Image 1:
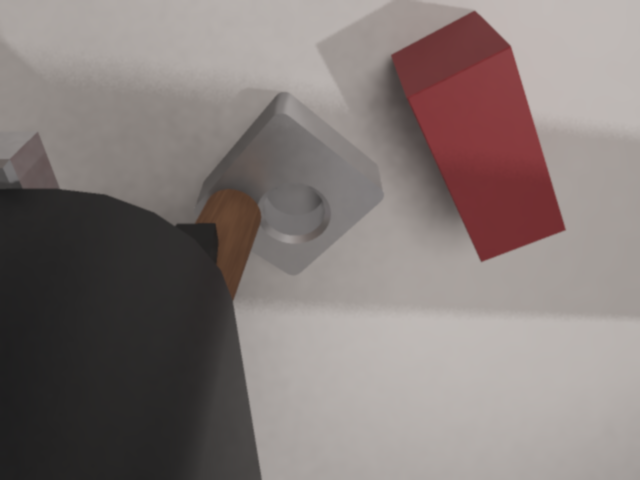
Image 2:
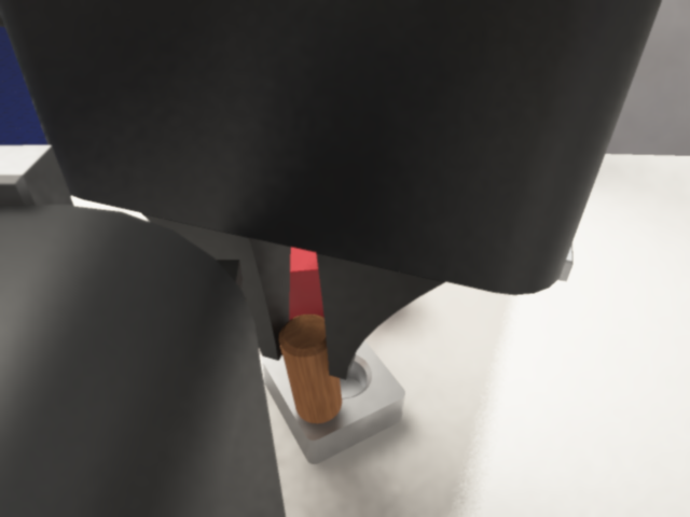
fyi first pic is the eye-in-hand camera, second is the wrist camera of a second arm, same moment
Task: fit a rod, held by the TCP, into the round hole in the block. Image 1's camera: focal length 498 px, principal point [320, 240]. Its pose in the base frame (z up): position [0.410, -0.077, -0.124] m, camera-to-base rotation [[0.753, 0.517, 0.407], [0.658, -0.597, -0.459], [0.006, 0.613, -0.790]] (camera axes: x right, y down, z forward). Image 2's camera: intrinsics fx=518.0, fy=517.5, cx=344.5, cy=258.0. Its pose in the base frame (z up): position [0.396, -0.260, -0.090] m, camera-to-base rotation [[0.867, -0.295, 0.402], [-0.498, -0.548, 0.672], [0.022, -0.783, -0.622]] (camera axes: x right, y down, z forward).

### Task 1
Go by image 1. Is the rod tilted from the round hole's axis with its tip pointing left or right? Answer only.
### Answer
right
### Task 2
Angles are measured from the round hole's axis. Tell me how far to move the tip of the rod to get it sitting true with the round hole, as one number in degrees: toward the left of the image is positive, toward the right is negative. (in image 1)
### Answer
6°
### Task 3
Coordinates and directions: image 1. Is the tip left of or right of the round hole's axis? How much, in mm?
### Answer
18.1 mm left
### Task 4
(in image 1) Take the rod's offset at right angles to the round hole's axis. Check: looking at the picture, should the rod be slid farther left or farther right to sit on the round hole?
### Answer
Farther right
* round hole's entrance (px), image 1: [293, 214]
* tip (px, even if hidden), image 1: [234, 211]
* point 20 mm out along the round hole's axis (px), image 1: [291, 255]
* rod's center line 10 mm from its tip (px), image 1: [226, 229]
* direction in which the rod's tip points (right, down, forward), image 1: [0.09, -0.56, 0.82]
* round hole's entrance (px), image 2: [342, 374]
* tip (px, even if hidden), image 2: [319, 404]
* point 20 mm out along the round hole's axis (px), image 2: [343, 339]
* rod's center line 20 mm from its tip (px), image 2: [313, 372]
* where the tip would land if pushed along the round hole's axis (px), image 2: [319, 408]
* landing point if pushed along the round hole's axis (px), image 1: [235, 206]
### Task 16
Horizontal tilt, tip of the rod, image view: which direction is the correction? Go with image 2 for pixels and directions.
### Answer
Left
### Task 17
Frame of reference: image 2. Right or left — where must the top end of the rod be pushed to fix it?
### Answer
It must be pushed to the right.
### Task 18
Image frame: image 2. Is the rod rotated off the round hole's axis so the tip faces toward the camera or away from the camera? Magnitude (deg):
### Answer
4° away
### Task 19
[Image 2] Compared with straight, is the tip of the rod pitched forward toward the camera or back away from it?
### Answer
The tip is pitched back away from the camera.
